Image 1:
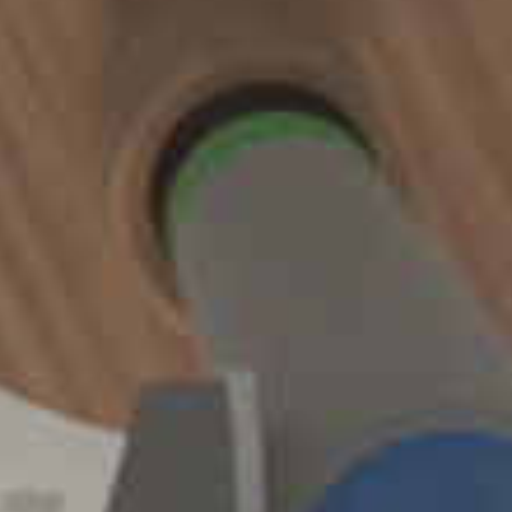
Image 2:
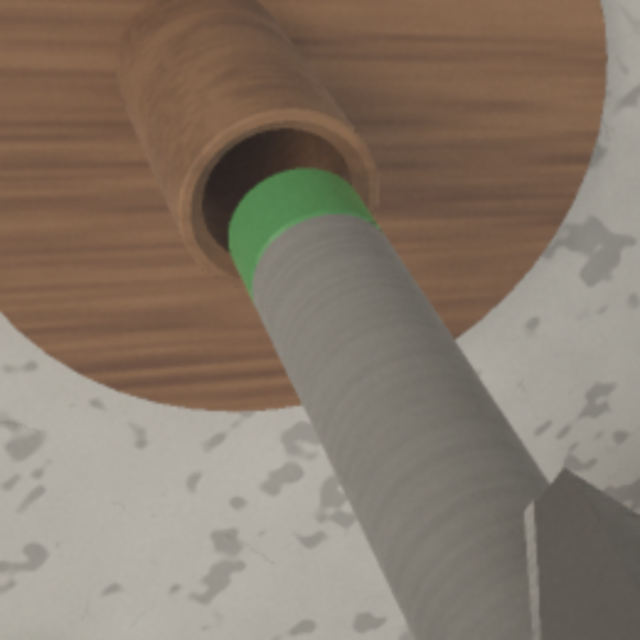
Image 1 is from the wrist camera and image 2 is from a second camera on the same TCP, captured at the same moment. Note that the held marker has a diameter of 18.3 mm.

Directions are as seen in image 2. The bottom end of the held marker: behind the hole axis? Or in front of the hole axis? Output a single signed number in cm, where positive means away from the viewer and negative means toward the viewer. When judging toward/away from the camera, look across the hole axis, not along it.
0.00
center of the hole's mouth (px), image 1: [267, 202]
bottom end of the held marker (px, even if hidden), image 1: [274, 217]
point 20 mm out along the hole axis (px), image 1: [291, 254]
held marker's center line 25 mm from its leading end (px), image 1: [308, 287]
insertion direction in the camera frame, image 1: [0.03, -0.20, 0.98]
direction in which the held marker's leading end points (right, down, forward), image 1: [0.03, -0.20, 0.98]
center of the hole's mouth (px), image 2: [282, 204]
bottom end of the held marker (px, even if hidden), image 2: [295, 227]
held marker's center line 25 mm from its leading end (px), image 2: [355, 332]
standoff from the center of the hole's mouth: 0.62 cm
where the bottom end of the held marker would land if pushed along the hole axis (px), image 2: [282, 204]
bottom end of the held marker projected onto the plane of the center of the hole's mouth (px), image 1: [267, 202]
